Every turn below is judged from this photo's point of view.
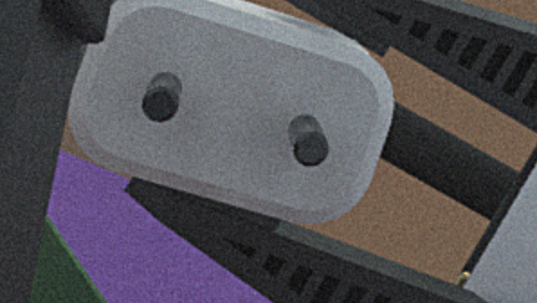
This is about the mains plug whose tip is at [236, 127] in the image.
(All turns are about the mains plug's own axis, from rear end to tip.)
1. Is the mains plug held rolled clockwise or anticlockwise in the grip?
anticlockwise

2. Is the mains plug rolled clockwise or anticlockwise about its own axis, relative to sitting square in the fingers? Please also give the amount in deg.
anticlockwise, 13°
